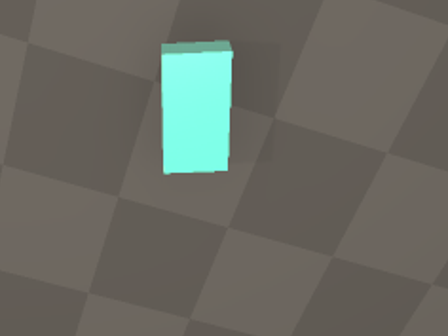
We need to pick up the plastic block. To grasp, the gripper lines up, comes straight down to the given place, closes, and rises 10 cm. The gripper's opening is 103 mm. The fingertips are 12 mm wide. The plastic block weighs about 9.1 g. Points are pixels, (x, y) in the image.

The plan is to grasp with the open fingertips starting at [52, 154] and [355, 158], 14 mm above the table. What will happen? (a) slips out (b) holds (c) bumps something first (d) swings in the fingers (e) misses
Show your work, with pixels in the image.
Way in: clear.
Between the pads: nothing. They close 3 mm short of it.
Answer: e
